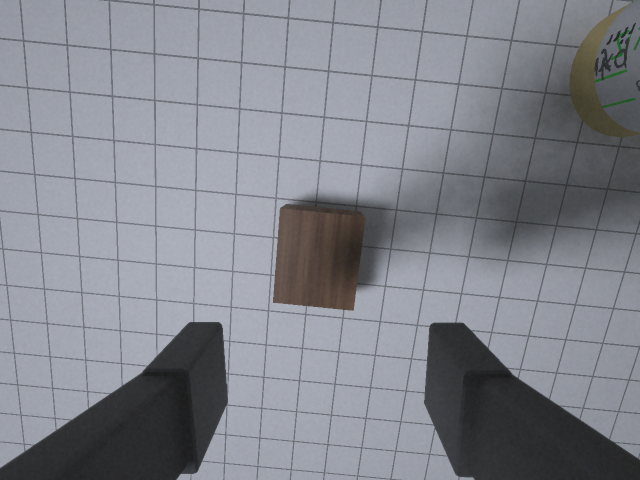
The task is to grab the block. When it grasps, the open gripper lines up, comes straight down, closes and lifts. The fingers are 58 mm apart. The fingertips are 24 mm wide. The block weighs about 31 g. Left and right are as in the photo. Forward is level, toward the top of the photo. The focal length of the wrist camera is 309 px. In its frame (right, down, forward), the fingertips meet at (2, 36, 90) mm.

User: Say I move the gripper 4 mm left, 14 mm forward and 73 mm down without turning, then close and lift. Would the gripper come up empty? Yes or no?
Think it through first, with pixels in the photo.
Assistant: Open fingertips: (262, 255) and (375, 255)
Their height above the table: 20 mm
Way in: clear.
The fingers overlap it by 5 mm from their tips.
Width at the pads: 43 mm
Once gripped, the pads press on it about 5° from head-on.
Weight: about 31 g
Center of mass: (318, 254), 2 mm horizontally from the middle of where it's gripped
The pads can hold that.
Answer: No
